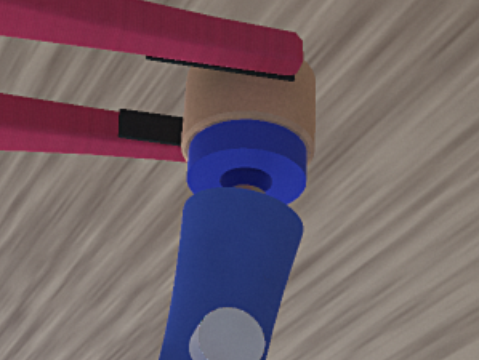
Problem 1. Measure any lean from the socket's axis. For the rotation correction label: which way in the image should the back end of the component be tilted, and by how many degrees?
Right, 8°
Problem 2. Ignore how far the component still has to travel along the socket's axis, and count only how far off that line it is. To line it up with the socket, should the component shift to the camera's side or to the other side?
the other side
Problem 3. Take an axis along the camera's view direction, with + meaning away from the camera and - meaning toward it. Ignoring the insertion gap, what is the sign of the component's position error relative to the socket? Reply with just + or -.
-
